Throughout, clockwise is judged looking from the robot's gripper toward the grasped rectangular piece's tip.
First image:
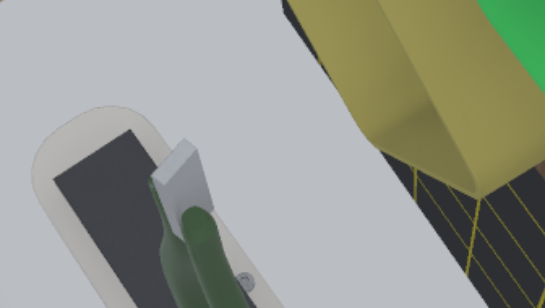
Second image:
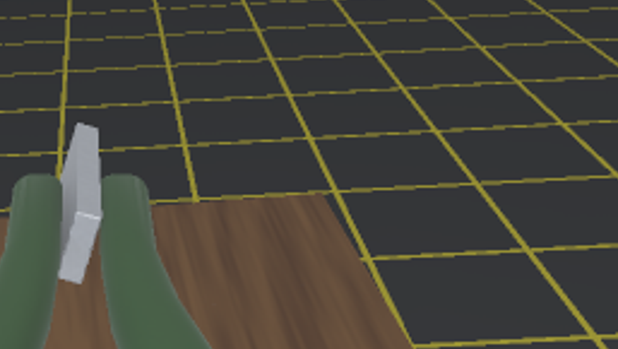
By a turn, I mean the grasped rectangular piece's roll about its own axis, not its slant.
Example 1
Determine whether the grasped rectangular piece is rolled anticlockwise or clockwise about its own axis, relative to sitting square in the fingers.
clockwise
